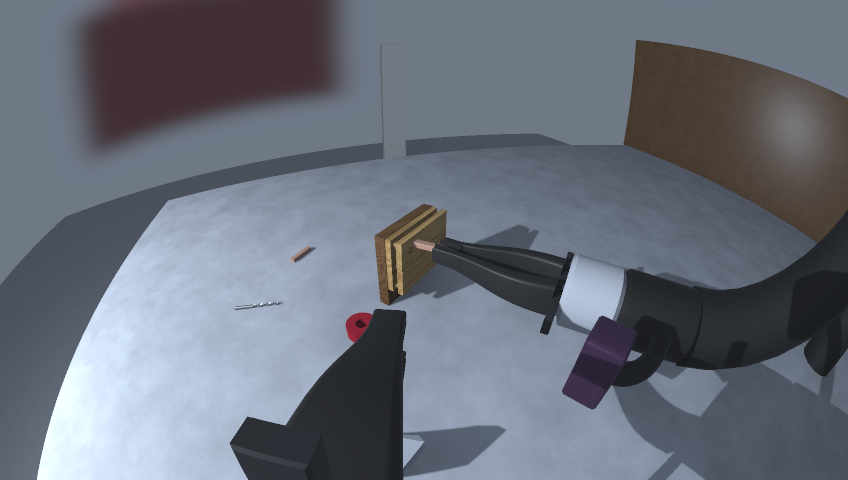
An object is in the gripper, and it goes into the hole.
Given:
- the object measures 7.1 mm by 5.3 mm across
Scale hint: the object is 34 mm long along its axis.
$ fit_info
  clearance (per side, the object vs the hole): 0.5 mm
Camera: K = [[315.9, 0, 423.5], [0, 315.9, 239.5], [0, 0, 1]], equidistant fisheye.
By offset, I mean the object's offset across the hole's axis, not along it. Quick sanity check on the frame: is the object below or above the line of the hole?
Above

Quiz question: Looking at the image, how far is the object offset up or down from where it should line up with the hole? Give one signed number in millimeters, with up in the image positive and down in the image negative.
+7.1 mm

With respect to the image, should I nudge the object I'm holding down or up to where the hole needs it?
down

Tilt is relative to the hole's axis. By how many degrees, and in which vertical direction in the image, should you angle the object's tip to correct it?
4° up

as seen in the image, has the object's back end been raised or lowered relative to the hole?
it's been raised.

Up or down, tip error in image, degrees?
Down 4°
